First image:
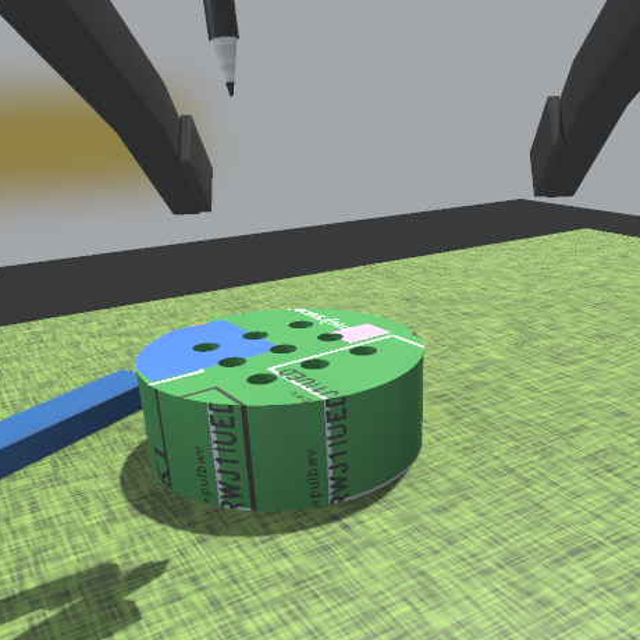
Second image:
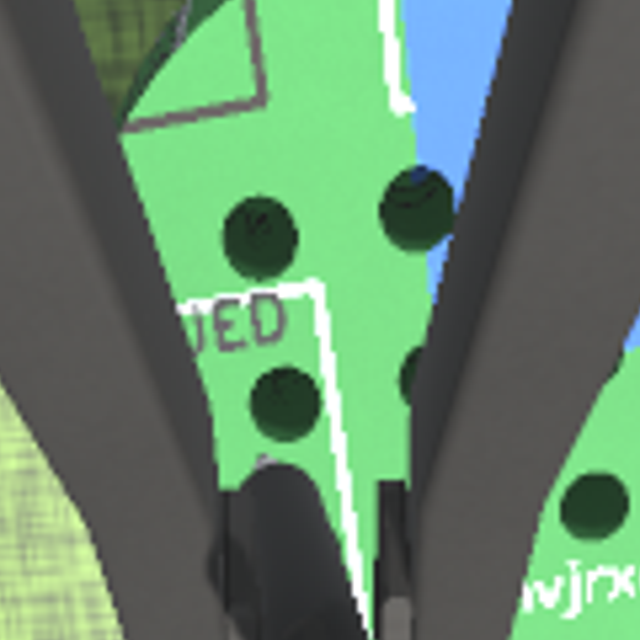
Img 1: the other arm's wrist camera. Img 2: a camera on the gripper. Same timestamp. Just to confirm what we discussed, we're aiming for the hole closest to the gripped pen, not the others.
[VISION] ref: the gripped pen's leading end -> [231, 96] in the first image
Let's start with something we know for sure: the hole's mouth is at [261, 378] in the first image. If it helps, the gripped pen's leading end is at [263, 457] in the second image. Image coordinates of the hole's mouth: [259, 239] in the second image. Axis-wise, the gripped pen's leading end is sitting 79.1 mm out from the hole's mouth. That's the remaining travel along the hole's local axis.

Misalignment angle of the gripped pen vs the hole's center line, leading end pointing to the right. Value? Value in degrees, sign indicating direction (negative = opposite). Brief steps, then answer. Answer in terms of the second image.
Leading end at [263, 457]
30 mm back along its center line: [298, 583]
If it were straight, that would be at [260, 590]
The difference has a component of 38.1 px to the right
At about 12.61 px/mm, that's 38.1 / 12.61 = 3.0 mm
Its back end leans asin(3.0 / 30) = 6° that way, so its leading end points to the left
Final answer: -6
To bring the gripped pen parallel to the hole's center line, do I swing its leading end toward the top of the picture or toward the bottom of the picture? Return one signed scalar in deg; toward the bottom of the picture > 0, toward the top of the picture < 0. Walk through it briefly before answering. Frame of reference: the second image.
Leading end at [263, 457]
30 mm back along its center line: [298, 583]
If it were straight, that would be at [260, 590]
The difference has a component of 6.0 px toward the top of the picture
At about 12.48 px/mm, that's 6.0 / 12.48 = 0.5 mm
Its back end leans asin(0.5 / 30) = 1° that way, so its leading end points toward the bottom of the picture
Final answer: -1
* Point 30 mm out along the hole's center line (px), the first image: [253, 282]
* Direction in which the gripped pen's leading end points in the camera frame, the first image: [0.09, 0.94, 0.34]
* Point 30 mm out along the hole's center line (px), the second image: [257, 311]
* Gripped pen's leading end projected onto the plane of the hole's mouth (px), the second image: [267, 229]
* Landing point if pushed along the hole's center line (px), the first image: [257, 378]
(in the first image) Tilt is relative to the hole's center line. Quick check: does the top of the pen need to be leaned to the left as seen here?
No.
